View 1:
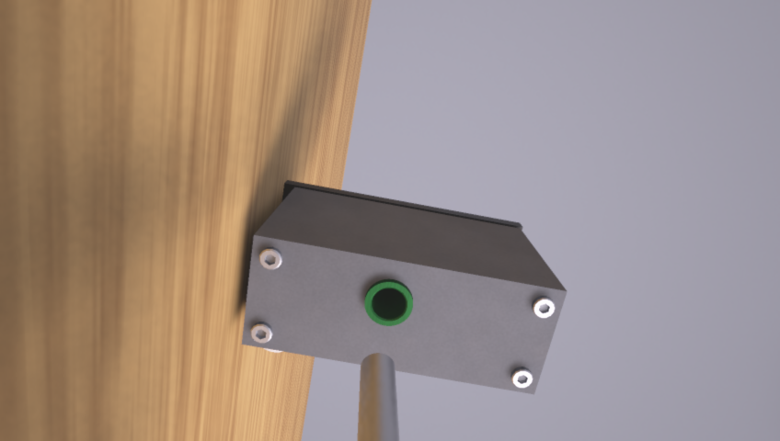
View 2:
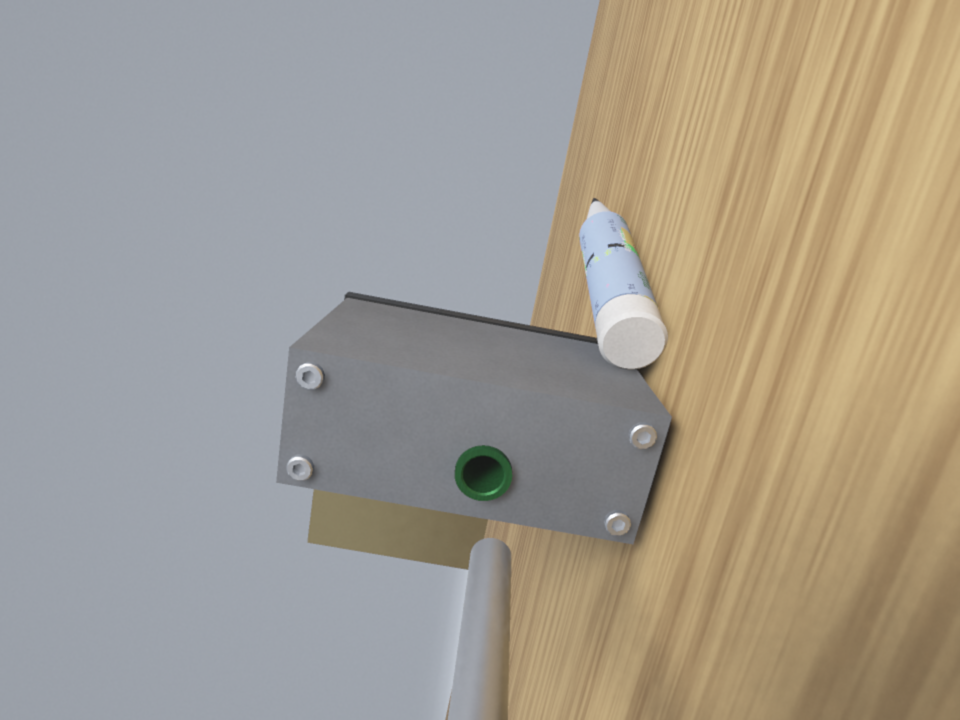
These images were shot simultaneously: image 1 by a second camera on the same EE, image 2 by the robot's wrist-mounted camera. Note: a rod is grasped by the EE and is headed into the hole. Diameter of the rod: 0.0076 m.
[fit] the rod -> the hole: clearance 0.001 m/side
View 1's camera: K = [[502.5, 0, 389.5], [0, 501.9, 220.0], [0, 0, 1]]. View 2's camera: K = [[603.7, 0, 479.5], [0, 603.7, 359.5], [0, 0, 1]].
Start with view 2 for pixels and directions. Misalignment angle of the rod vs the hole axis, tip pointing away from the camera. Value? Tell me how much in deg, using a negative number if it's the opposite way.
2
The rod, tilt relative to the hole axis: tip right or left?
Right
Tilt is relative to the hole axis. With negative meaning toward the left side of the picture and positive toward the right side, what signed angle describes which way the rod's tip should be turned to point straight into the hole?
-3°
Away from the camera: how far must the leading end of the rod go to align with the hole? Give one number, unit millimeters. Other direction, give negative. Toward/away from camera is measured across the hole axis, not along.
0
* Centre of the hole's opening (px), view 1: [388, 304]
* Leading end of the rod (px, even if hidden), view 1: [377, 365]
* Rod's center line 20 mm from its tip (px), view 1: [378, 431]
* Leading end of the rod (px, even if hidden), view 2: [491, 554]
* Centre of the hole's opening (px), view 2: [483, 475]
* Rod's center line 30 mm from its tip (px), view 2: [481, 679]
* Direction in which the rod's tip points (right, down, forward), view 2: [0.06, -0.26, 0.96]
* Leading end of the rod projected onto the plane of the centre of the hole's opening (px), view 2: [491, 476]
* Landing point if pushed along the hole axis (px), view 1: [382, 303]
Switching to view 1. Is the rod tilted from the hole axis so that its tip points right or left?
Left
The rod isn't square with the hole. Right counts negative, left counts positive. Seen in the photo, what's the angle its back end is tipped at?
-3°
